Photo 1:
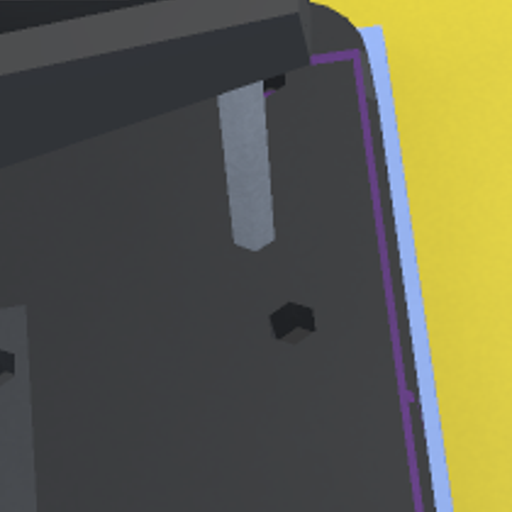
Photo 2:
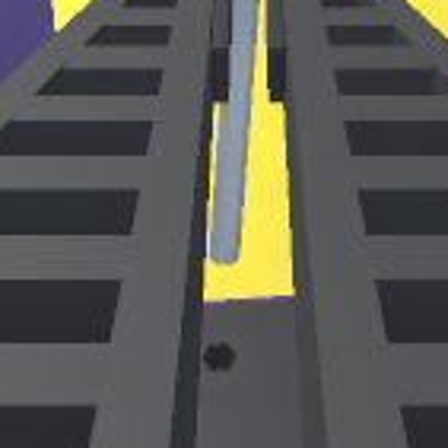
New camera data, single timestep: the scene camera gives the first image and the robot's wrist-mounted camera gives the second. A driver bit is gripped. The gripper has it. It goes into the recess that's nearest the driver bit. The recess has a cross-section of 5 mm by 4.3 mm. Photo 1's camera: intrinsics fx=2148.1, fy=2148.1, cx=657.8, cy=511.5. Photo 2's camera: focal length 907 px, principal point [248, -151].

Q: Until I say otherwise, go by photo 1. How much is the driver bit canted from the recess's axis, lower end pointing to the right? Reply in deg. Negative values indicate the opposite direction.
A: -6.1
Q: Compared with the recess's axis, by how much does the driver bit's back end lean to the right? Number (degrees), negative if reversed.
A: 6.1
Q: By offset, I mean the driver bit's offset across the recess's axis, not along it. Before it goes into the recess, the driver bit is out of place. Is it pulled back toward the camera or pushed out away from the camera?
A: Pulled back
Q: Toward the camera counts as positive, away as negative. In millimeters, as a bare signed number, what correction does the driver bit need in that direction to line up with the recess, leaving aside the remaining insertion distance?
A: -0.6
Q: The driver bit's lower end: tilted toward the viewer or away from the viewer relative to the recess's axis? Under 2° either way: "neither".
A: Away
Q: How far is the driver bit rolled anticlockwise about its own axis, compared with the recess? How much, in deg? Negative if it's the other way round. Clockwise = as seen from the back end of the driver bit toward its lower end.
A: 0.7
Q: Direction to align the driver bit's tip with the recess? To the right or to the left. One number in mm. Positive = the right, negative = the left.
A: 0.9
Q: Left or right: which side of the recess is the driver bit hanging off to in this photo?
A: left
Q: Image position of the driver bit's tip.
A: [253, 232]
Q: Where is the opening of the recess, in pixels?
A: [292, 323]
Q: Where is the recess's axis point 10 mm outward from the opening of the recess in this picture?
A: [275, 268]
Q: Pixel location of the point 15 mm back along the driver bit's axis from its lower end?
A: [245, 145]
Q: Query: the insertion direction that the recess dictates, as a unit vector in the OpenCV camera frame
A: [0.01, 0.43, 0.90]
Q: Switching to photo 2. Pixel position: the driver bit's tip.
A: [224, 258]
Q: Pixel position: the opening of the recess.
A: [219, 357]
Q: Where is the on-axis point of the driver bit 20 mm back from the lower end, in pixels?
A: [234, 118]
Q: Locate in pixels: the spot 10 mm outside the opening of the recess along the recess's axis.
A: [218, 299]
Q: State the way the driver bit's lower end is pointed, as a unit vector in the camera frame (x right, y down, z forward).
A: [-0.07, 0.98, 0.19]
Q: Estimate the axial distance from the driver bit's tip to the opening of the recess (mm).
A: 17.6 mm
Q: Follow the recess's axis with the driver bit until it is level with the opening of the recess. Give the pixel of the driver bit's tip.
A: [225, 361]
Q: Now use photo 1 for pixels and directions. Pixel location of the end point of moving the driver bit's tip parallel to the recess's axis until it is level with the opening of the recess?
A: [285, 331]
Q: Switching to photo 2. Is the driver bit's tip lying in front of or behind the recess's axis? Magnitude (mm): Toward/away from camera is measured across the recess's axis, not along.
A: In front, 0.7 mm
